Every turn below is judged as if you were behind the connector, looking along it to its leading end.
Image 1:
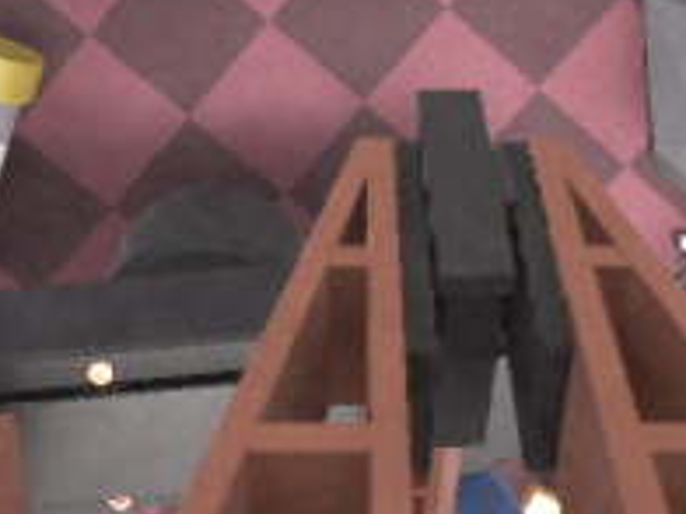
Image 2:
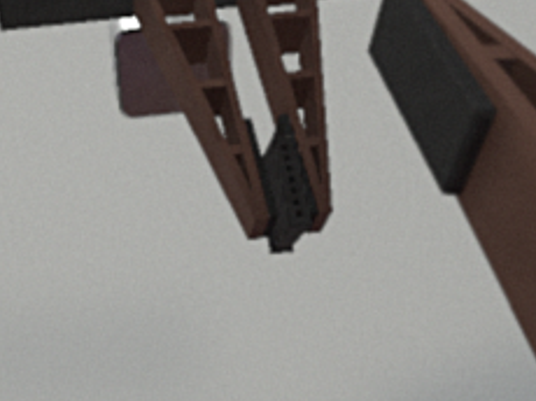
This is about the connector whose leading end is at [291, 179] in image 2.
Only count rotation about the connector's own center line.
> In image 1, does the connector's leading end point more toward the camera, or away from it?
Away
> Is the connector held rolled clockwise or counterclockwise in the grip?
Counterclockwise
